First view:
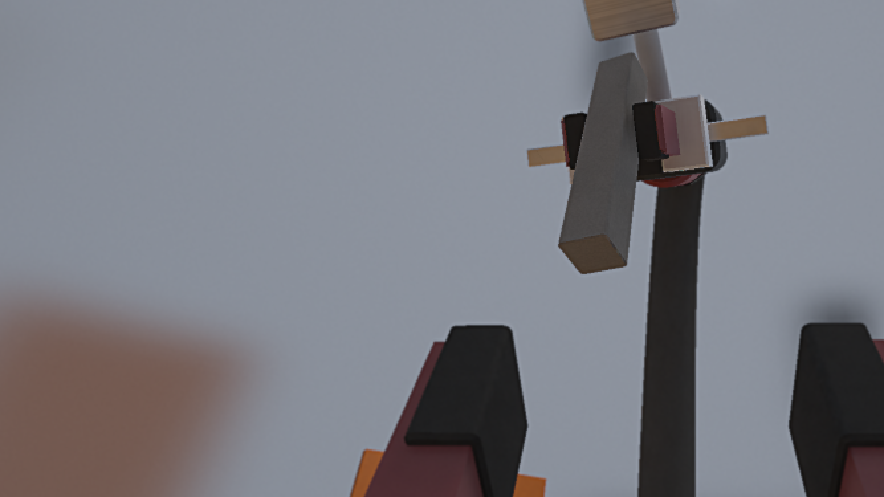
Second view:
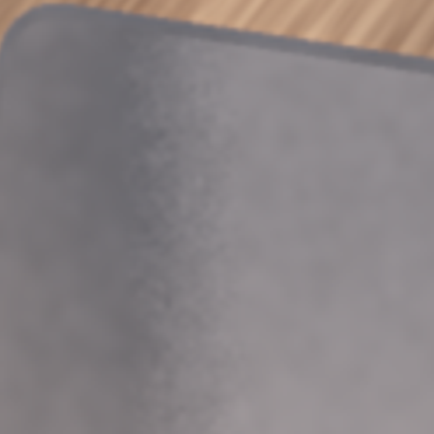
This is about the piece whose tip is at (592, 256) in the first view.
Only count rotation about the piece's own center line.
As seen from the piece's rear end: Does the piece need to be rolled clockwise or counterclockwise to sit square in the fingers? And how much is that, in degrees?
counterclockwise, 9 degrees
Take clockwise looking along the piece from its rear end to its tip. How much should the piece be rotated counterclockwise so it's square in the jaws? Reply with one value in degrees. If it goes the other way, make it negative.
9
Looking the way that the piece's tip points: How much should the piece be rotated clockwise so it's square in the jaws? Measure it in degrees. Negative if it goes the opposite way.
-9
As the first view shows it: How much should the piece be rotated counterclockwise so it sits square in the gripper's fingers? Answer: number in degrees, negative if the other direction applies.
-9
